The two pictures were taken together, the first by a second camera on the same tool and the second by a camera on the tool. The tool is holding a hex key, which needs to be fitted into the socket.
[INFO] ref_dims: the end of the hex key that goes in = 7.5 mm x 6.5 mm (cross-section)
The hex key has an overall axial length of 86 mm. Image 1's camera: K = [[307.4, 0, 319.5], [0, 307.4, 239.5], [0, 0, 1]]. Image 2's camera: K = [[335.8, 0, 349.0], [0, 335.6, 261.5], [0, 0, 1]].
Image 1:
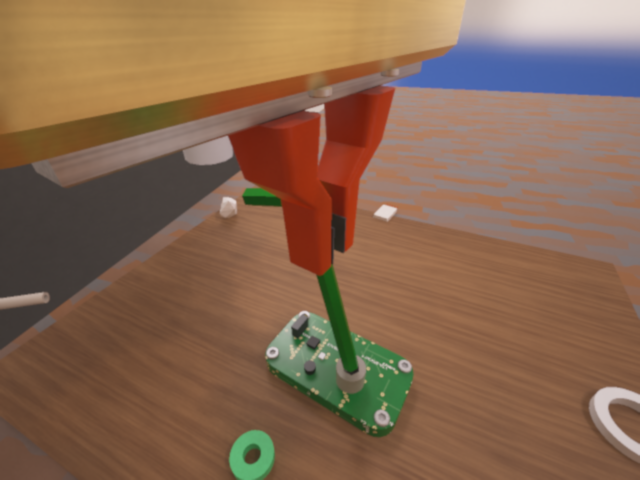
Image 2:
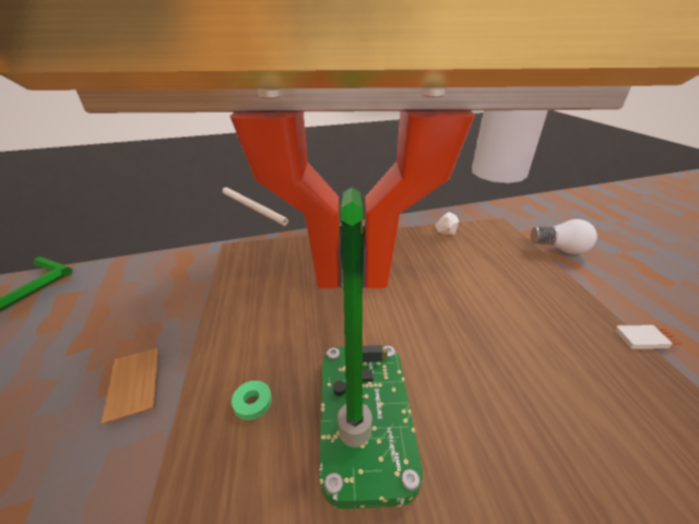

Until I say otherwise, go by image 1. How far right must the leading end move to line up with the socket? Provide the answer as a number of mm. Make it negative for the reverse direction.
0.2
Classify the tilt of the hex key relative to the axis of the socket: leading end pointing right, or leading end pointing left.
Right
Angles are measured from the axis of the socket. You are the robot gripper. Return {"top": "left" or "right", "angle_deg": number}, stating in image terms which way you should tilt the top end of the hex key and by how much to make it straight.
{"top": "right", "angle_deg": 14}
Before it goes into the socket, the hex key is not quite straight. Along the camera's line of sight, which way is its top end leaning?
Away from the camera
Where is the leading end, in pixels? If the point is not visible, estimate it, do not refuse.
(350, 365)
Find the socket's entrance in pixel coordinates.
(351, 367)
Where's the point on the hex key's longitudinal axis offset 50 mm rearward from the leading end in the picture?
(326, 276)
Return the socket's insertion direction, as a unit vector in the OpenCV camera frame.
[0.01, 0.82, 0.58]
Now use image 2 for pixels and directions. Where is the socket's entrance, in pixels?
(354, 417)
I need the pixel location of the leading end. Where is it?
(354, 415)
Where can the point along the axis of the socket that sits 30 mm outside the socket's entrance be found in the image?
(354, 370)
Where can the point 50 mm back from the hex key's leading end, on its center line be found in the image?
(353, 303)
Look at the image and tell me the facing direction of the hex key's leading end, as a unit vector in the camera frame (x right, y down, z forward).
[0.02, 0.94, 0.34]
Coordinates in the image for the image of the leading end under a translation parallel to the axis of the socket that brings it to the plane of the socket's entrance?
(354, 417)
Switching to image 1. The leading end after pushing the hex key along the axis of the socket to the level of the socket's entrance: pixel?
(350, 367)
